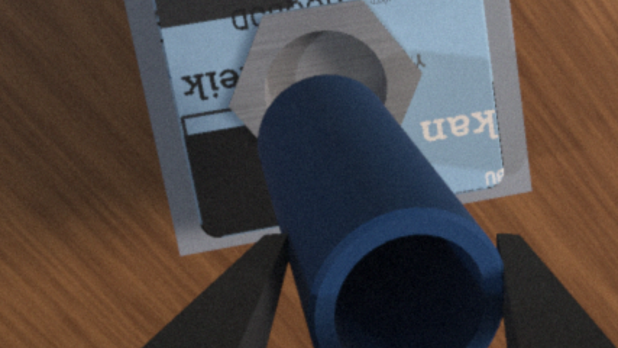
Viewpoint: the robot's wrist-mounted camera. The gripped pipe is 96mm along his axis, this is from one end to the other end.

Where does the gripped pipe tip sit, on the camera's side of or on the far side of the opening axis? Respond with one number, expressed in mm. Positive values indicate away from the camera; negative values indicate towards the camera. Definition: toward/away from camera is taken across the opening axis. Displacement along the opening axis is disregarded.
0.6

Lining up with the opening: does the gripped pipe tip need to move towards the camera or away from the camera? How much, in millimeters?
Towards, 0.6 mm
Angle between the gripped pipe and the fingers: 16°
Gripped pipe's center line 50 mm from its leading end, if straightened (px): (331, 213)
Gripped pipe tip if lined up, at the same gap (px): (331, 137)

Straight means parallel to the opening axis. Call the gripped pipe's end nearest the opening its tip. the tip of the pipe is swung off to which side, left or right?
left

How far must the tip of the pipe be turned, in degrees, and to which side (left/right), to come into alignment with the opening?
8 degrees, right
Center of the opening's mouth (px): (326, 89)
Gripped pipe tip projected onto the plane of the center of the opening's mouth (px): (321, 92)
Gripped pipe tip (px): (325, 139)

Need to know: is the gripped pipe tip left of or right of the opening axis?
Left

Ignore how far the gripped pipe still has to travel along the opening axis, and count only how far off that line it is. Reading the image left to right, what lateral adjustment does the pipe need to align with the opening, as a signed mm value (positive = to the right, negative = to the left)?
+1.6 mm

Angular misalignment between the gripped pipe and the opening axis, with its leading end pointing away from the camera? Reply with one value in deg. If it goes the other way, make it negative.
0
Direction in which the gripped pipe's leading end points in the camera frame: [-0.27, -0.21, 0.94]
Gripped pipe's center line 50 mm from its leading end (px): (360, 208)
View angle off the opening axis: 17°
